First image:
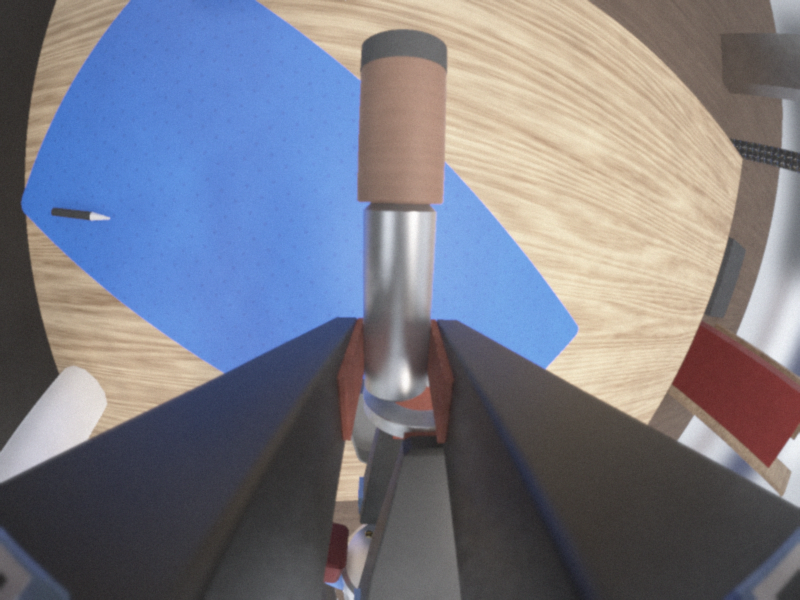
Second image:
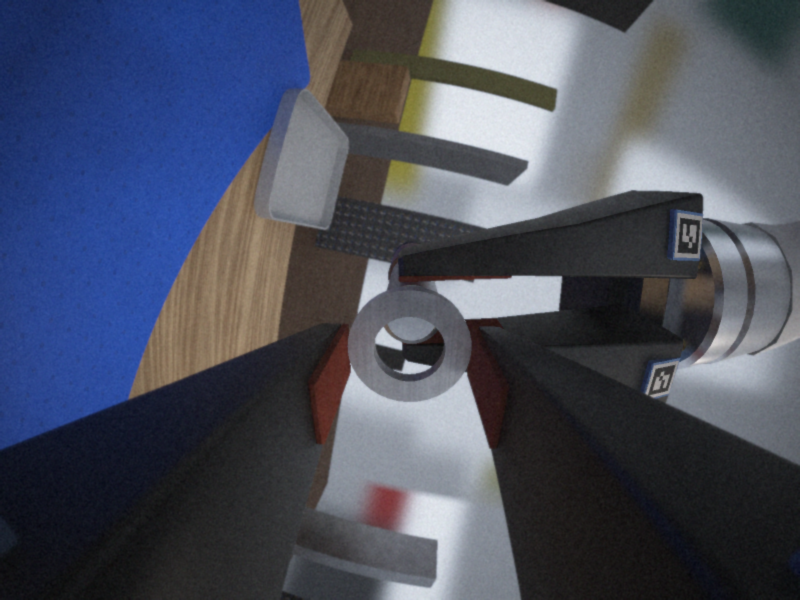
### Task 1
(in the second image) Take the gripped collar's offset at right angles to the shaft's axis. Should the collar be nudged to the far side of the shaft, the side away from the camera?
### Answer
No

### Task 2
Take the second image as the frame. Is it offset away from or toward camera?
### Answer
Away
